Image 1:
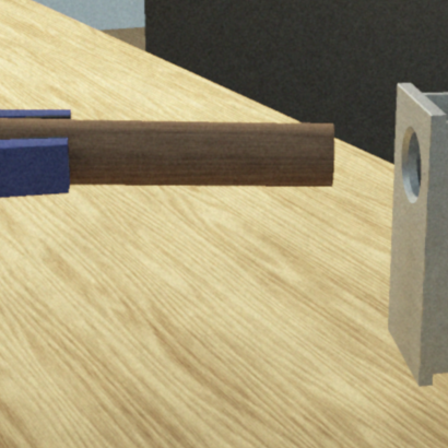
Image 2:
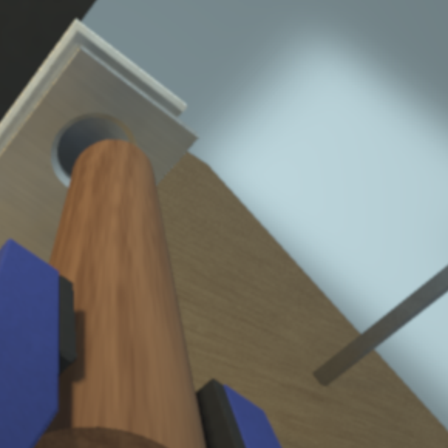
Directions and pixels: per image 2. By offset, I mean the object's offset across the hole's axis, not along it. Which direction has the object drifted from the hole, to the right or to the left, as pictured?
It has drifted to the right.
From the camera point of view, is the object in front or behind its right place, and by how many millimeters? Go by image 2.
In front, 3 mm
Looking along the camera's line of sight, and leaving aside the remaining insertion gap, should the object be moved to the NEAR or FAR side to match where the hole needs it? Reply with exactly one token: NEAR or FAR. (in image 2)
FAR
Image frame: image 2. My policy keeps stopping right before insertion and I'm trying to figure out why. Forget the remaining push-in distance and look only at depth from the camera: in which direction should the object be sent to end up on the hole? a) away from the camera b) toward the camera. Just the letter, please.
a
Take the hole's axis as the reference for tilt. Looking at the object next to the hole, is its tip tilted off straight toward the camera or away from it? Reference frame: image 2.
Its tip is tilted off away from the camera.
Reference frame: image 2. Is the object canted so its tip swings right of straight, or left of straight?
Right
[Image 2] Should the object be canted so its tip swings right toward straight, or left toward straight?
Left
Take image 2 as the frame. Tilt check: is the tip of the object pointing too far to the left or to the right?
right
